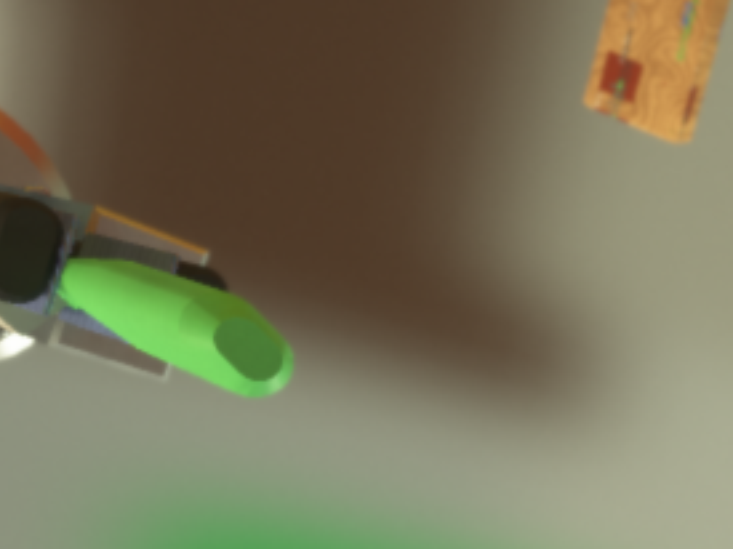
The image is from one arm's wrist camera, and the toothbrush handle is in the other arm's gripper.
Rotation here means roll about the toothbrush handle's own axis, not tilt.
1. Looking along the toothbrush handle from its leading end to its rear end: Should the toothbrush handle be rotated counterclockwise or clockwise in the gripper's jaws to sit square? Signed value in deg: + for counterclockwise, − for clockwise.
28.4
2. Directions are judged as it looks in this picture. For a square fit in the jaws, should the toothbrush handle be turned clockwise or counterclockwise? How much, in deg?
28.4 deg counterclockwise
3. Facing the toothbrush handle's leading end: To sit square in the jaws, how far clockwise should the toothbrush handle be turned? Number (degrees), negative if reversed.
-28.4
